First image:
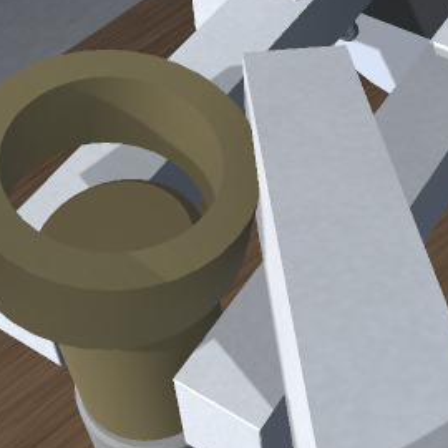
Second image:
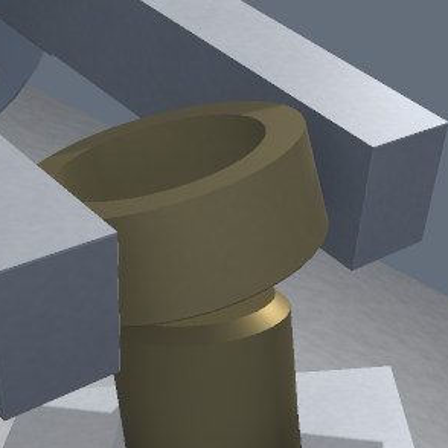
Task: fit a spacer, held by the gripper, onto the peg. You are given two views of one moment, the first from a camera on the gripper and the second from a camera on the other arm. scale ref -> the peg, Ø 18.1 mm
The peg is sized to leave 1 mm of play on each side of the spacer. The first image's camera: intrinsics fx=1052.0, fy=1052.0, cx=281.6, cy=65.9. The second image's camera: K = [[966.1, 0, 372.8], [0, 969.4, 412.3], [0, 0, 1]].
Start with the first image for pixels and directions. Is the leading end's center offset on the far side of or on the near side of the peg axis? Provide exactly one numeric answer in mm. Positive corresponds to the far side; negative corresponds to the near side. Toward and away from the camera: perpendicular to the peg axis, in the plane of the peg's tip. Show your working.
The first image: leading end at (108, 223), peg at (117, 242)
The second image: leading end at (191, 255), peg at (197, 297)
Let g be the gap along the axis, d the offset away from the first image's camera, and s the offset to the right in the first image
s ≈ -0.3 mm
In the first image it looks 2.1 mm out along the axis: 0.58 g + 0.81 d = 2.1
In the second image it looks 4.1 mm out along the axis: 0.94 g - 0.22 d - 0.24 s = 4.1
Solving: g = 4.2 mm, d = -0.4 mm
So: -0.4
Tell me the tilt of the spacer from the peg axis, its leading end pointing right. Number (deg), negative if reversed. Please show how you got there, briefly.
Leading end at (108, 223)
10 mm back along its center line: (112, 159)
If it were straight, that would be at (88, 159)
The difference has a component of 22.9 px right
At about 11.29 px/mm, that's 22.9 / 11.29 = 2.0 mm
Its tail end leans asin(2.0 / 10) = 12° that way, so its leading end points left
So: -12
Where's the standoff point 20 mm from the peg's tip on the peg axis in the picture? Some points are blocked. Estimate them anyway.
(78, 112)
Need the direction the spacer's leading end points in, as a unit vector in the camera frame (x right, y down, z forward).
[-0.16, 0.68, 0.71]
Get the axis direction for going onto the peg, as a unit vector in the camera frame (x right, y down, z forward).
[0.05, 0.68, 0.73]
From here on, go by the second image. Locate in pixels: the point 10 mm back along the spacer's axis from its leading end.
(159, 155)
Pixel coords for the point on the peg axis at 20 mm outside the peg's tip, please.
(172, 84)
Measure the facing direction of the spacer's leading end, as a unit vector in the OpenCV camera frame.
[0.19, 0.81, 0.56]
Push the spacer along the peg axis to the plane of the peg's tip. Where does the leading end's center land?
(196, 296)
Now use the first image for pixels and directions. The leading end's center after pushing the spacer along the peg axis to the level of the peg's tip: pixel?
(115, 247)
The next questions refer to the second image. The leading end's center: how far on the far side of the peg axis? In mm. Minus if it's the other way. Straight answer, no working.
0.5
